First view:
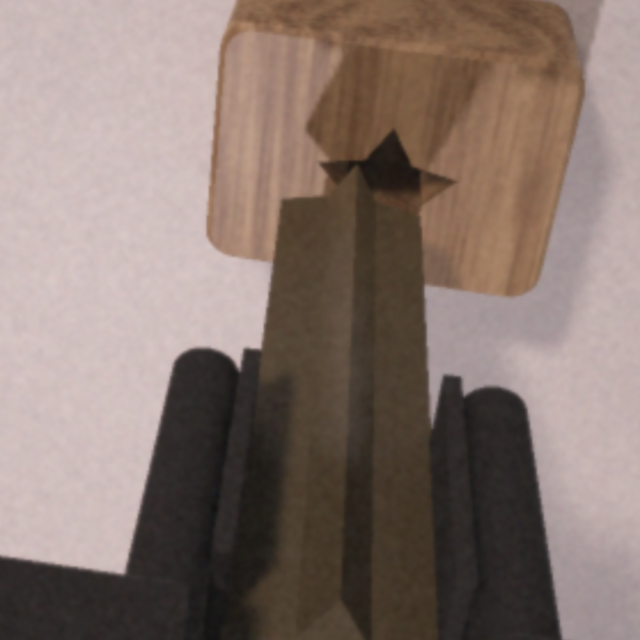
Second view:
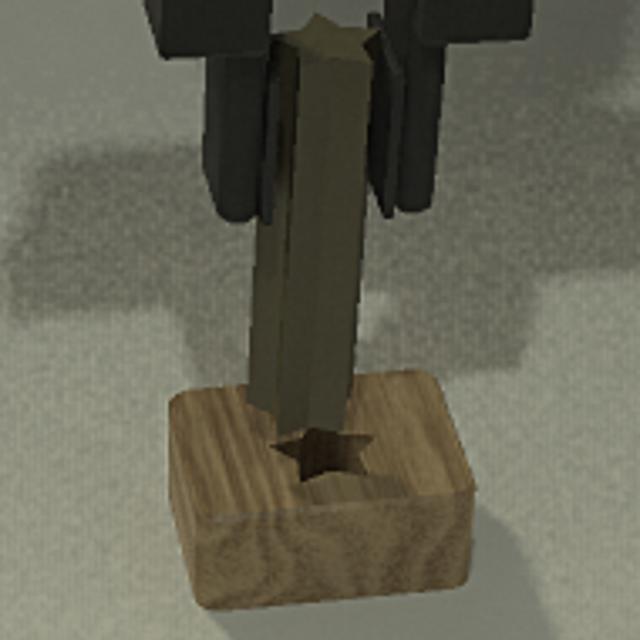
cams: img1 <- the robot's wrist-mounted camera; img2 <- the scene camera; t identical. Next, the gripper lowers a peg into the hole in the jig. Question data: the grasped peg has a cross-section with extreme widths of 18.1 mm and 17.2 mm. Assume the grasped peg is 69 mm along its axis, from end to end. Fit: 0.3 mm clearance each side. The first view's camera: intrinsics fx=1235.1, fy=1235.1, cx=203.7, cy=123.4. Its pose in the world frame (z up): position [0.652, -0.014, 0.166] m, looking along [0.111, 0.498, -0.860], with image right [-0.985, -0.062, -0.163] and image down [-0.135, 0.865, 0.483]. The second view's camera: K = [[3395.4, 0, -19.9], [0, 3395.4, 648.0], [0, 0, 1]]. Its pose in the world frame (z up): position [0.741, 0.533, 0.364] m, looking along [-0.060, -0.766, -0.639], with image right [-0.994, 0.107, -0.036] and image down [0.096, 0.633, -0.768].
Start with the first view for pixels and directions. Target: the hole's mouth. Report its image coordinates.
(384, 190)
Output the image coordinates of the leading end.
(348, 226)
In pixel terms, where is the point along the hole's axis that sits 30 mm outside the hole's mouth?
(374, 327)
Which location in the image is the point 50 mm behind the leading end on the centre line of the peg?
(334, 508)
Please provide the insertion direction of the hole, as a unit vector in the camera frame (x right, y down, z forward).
[0.16, -0.48, 0.86]
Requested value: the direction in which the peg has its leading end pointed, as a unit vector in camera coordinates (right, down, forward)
[0.13, -0.47, 0.87]
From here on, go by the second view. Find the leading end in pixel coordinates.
(302, 408)
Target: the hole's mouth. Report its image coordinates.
(325, 451)
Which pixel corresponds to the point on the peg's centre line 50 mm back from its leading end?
(319, 147)
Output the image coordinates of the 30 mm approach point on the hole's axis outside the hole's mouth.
(331, 304)
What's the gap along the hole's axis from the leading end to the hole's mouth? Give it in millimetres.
9.5 mm
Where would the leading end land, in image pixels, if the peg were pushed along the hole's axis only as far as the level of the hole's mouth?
(300, 454)
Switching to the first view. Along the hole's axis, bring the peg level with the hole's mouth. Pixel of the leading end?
(352, 187)
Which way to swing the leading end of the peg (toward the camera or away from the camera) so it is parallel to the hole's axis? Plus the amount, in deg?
Toward, 1°
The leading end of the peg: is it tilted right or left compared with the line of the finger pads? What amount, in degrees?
0°
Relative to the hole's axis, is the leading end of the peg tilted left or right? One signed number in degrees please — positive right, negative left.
-2
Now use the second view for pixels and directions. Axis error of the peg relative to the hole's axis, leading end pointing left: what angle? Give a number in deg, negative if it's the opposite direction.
2
